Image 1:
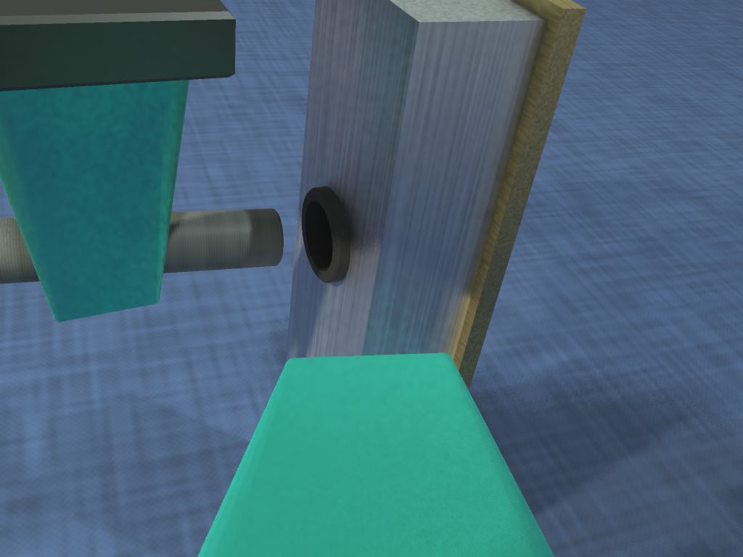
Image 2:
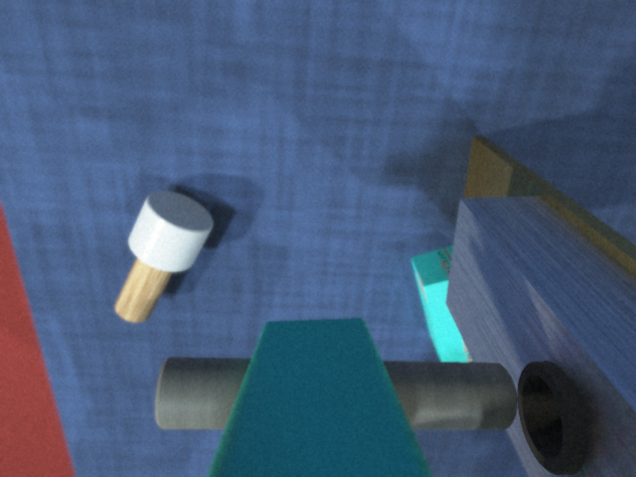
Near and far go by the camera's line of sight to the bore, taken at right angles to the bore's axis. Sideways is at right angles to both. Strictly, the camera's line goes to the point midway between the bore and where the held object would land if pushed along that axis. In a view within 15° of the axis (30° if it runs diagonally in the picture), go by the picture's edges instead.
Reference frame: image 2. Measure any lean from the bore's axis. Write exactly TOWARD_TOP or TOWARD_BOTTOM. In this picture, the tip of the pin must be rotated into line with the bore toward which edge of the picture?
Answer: TOWARD_TOP
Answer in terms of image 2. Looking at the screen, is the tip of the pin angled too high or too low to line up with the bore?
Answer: Too low
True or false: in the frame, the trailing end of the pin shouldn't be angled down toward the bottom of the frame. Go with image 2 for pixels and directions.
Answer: False
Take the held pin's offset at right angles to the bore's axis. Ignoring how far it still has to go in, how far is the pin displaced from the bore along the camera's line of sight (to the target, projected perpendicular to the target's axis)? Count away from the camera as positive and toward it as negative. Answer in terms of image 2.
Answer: -2 mm
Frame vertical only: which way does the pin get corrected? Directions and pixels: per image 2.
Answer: Toward the bottom
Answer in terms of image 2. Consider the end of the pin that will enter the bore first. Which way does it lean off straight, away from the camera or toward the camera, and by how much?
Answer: Away from the camera, 6.0°
